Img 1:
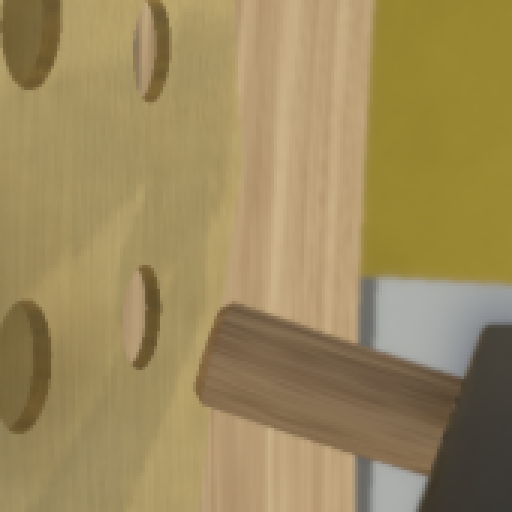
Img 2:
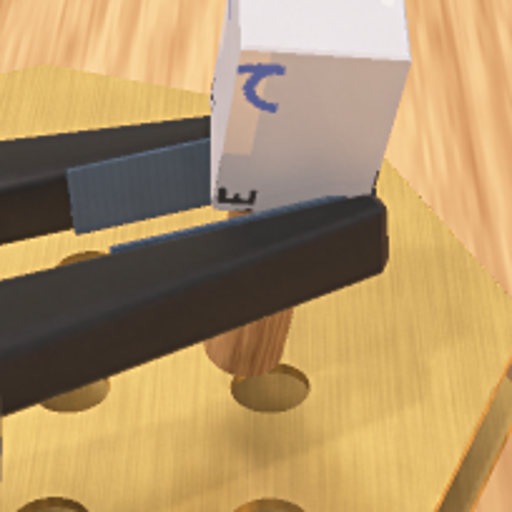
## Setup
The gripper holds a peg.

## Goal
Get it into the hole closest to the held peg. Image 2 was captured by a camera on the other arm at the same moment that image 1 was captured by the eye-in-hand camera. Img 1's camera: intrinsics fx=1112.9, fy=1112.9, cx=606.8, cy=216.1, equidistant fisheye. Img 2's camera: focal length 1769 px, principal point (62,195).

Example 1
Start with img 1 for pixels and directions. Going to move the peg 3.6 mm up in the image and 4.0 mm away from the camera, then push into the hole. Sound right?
Not yet. Swing the peg's tail end 14° up in the image and 13° towards the camera, pivoting on its leading end. Then make that move, and guide it straight in.
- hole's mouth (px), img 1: (142,317)
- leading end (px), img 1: (207,349)
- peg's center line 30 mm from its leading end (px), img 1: (422,420)
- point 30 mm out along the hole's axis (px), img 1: (353,333)
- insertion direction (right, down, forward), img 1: [-1.00, -0.05, -0.04]
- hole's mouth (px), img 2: (270,387)
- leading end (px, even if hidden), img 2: (242,348)
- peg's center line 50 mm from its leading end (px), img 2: (283,164)
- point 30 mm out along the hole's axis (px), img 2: (266,251)
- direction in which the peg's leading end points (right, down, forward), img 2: [-0.05, 0.64, 0.77]
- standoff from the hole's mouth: 11.1 mm
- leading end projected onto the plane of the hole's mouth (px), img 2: (244,396)
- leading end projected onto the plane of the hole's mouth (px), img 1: (130,342)
